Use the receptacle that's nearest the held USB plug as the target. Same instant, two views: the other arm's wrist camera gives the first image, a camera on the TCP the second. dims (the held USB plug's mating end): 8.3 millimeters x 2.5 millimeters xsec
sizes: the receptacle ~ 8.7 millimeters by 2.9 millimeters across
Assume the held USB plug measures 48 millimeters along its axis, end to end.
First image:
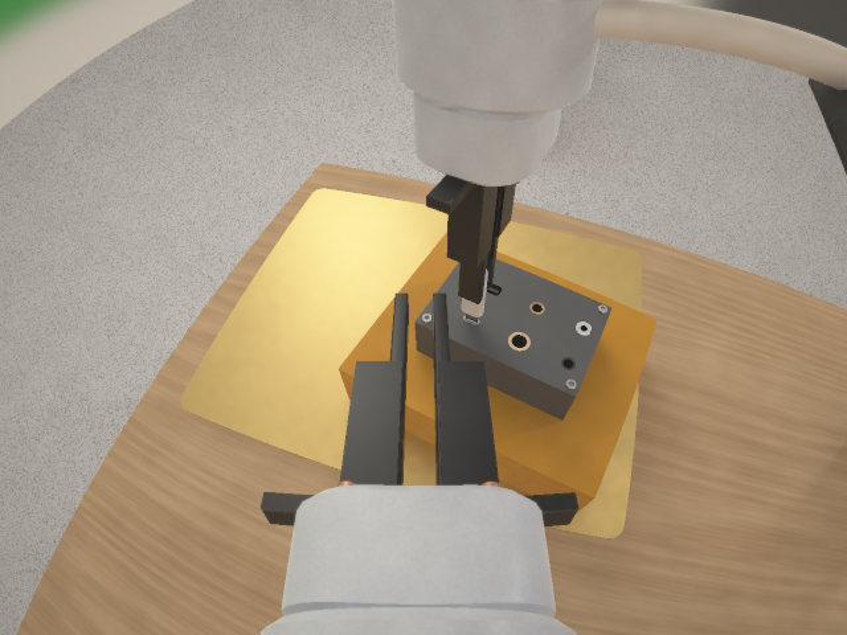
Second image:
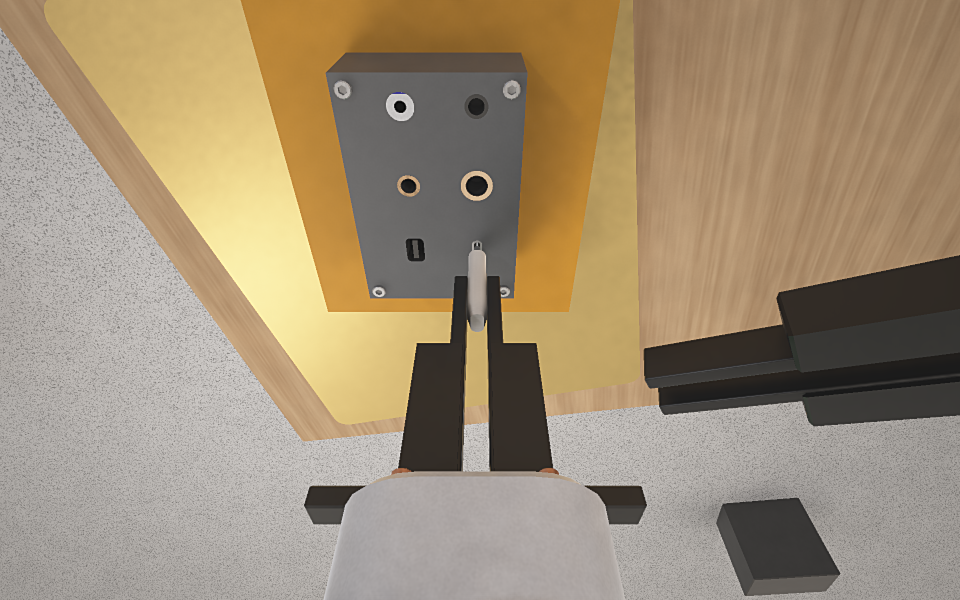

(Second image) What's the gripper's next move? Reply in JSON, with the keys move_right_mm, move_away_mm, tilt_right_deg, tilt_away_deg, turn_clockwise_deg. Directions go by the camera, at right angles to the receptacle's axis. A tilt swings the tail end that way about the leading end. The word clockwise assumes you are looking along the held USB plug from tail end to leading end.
{"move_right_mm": -0.1, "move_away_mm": 0.0, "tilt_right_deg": 0, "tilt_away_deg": 0, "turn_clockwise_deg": 0}
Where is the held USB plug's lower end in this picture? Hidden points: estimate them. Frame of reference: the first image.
(471, 317)
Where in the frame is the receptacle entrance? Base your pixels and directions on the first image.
(471, 319)
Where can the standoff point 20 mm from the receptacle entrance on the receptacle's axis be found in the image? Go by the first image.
(473, 299)
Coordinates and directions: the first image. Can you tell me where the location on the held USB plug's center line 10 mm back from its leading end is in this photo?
(472, 307)
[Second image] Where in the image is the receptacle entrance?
(477, 250)
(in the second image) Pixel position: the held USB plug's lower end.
(477, 253)
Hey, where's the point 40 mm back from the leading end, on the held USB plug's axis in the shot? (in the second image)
(477, 309)
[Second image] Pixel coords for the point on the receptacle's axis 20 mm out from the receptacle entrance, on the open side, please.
(476, 275)
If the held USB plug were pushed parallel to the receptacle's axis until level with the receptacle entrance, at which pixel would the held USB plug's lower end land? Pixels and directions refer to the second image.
(477, 250)
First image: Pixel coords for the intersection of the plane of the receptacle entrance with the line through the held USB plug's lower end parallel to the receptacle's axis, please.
(471, 320)
